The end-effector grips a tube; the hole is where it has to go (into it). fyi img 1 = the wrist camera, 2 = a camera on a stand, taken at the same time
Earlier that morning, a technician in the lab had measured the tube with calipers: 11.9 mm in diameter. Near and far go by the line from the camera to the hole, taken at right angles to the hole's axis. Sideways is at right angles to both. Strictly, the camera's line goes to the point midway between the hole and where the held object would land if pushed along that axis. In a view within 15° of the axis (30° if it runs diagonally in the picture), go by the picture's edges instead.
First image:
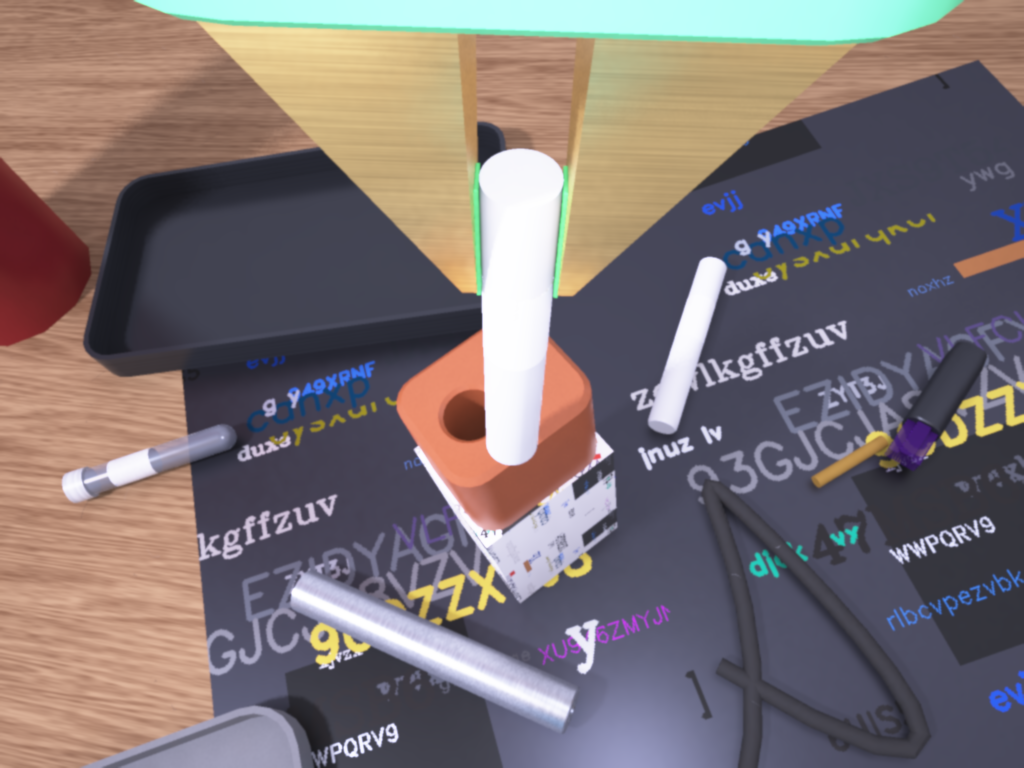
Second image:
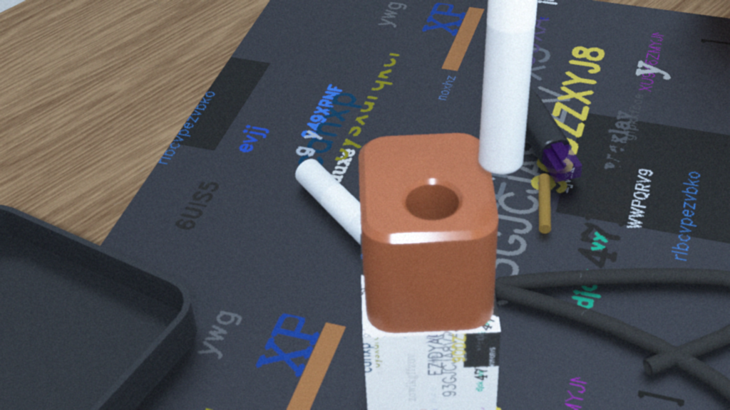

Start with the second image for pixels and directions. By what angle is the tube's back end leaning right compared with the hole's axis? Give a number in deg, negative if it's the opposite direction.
1
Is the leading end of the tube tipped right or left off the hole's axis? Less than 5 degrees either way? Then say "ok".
ok
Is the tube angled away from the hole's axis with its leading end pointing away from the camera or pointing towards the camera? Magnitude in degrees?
9 degrees towards
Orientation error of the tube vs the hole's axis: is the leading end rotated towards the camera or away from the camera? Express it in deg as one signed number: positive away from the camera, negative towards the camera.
-9
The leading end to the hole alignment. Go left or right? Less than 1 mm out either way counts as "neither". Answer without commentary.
left
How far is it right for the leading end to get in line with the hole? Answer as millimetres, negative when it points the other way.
-18.2
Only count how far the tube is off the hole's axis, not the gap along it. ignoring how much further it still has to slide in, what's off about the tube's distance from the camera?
it's too far
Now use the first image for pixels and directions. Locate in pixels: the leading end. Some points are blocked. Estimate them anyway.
[511, 444]
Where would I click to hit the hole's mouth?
[470, 412]
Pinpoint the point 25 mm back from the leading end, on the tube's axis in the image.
[513, 388]
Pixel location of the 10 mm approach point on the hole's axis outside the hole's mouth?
[462, 395]
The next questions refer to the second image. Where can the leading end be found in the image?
[500, 163]
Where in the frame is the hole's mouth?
[432, 199]
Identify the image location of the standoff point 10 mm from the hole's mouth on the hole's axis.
[432, 171]
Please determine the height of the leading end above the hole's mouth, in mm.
10.3
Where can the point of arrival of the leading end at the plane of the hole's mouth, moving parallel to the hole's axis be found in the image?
[498, 192]
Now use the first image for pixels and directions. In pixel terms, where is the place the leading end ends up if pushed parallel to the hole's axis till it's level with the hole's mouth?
[517, 460]
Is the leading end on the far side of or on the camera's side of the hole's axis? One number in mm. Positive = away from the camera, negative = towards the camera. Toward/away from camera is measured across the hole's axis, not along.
-17.3
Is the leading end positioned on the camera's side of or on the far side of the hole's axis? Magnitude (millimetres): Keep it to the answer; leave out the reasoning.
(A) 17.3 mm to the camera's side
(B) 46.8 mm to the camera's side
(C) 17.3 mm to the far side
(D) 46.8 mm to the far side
A
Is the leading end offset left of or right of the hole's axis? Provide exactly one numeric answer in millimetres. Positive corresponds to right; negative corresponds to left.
6.7
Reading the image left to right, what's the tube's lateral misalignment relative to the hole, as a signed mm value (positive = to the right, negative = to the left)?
+6.7 mm
